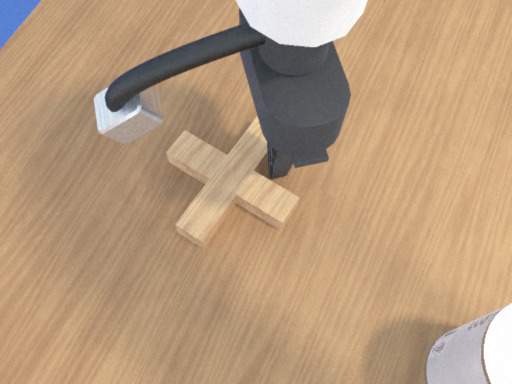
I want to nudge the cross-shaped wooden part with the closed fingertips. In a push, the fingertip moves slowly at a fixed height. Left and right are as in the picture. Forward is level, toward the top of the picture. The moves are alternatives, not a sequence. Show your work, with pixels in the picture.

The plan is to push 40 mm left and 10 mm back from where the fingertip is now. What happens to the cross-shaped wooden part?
Center of mass: (232, 179)
Path: (277, 172) to (231, 182)
The line of the push goes through the center of mass.
That leaves almost no lever to turn it.
Answer: It slides along with almost no turn.

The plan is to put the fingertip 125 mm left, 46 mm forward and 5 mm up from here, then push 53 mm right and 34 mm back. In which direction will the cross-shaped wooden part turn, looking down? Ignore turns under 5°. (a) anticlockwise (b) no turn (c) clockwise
Center of mass: (232, 179)
Path: (137, 122) to (194, 156)
The line of the push goes through the center of mass.
That leaves almost no lever to turn it.
Answer: b

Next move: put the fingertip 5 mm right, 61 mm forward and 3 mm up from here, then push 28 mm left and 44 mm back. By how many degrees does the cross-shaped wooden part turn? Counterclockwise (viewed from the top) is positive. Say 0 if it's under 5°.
Center of mass: (232, 179)
Path: (281, 111) to (250, 153)
Looking along the push, its line passes 1 mm right of the center of mass.
That leaves almost no lever to turn it.
Answer: 0

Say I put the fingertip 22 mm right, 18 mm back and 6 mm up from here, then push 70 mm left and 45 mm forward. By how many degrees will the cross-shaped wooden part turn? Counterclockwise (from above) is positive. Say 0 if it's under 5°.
Center of mass: (232, 179)
Path: (304, 188) to (224, 141)
Looking along the push, its line passes 26 mm right of the center of mass.
Pushing on the right turns it counterclockwise.
Answer: 39

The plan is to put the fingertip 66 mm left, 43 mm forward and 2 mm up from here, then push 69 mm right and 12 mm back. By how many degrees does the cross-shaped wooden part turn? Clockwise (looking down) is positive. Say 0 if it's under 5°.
Center of mass: (232, 179)
Path: (203, 128) to (279, 140)
Looking along the push, its line passes 46 mm left of the center of mass.
Pushing on the left turns it clockwise.
Answer: 26

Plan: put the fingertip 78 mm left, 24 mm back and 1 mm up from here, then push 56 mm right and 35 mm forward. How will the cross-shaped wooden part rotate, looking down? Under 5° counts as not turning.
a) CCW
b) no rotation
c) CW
Center of mass: (232, 179)
Path: (186, 196) to (251, 160)
Looking along the push, its line passes 8 mm left of the center of mass.
Pushing on the left turns it clockwise.
Answer: c
